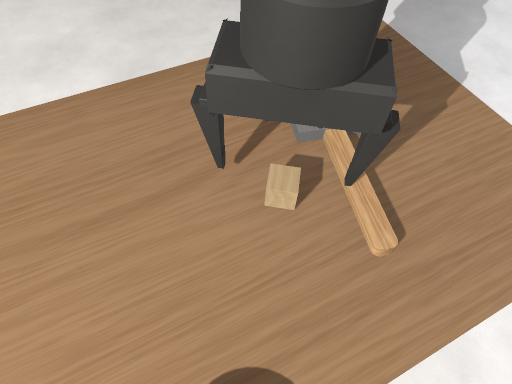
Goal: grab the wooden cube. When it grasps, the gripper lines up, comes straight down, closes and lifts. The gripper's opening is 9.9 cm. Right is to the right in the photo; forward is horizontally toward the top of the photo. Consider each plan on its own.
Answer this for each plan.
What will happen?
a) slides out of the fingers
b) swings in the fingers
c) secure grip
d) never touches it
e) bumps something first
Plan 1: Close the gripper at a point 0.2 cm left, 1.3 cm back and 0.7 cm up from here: c
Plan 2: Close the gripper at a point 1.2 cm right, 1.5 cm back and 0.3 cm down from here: e
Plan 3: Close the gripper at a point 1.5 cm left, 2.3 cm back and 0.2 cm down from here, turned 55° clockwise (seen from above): a
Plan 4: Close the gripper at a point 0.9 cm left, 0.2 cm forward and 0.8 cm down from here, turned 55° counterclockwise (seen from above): a
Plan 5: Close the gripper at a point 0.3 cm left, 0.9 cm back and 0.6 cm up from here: c
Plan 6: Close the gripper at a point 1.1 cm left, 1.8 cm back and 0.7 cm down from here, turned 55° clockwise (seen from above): a
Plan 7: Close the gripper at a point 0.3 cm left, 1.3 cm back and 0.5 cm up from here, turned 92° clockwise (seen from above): c
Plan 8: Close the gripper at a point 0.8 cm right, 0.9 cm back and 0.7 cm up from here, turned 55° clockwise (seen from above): a
